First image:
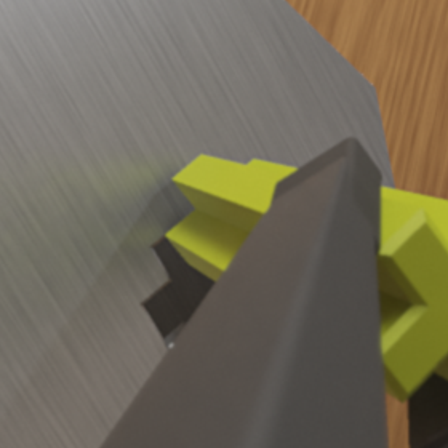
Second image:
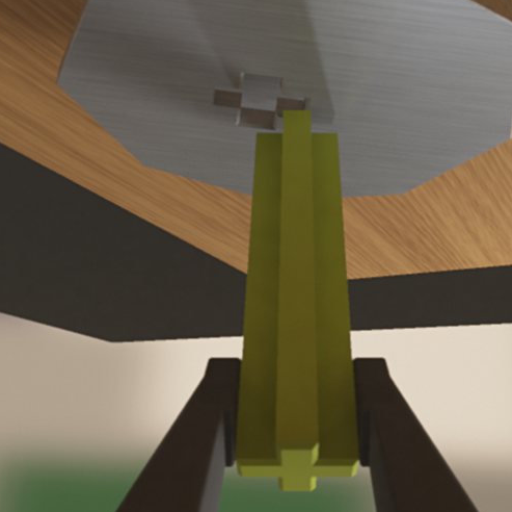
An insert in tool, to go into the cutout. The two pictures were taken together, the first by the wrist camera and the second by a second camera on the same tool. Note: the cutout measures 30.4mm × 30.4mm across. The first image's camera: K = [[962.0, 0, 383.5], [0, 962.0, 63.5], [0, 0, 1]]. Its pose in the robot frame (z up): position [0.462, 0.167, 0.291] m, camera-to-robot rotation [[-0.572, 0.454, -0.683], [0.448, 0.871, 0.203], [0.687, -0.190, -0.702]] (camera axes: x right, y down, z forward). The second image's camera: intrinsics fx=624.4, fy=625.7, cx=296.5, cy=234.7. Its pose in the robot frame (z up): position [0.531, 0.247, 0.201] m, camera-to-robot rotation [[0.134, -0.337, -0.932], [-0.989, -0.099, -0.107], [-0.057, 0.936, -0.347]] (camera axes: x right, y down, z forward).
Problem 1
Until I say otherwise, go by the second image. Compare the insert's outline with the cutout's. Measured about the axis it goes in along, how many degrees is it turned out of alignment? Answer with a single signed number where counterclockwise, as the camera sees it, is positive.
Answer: +8 degrees
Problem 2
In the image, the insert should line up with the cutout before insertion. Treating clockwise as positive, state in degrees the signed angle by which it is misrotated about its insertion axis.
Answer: -8°
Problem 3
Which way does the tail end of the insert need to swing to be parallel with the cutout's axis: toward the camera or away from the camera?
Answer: away
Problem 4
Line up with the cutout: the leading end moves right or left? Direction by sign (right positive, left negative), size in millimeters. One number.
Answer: -13.5
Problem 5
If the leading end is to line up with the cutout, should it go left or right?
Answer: left
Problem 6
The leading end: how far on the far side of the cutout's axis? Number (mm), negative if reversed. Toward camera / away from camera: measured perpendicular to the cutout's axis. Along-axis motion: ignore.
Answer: 11.3
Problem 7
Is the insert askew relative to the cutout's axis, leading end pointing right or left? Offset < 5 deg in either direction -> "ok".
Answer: ok
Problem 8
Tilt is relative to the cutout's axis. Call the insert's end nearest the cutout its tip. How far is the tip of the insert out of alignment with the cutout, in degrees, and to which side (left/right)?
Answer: 2 degrees, left
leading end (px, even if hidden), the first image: [220, 209]
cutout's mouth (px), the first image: [204, 285]
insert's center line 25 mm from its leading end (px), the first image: [252, 223]
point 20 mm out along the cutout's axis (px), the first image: [253, 283]
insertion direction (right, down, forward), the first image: [-0.69, 0.19, 0.70]
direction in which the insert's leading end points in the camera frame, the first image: [-0.44, 0.02, 0.90]
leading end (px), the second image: [297, 140]
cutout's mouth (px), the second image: [259, 103]
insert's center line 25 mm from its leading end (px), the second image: [297, 192]
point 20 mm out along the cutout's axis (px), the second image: [254, 158]
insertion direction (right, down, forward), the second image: [0.06, -0.94, 0.35]
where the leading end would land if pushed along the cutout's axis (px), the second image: [298, 124]
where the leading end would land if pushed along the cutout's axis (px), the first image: [205, 211]
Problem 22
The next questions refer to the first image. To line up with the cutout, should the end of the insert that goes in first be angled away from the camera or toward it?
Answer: toward
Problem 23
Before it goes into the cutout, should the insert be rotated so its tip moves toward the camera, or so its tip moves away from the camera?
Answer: It should be rotated so its tip moves toward the camera.
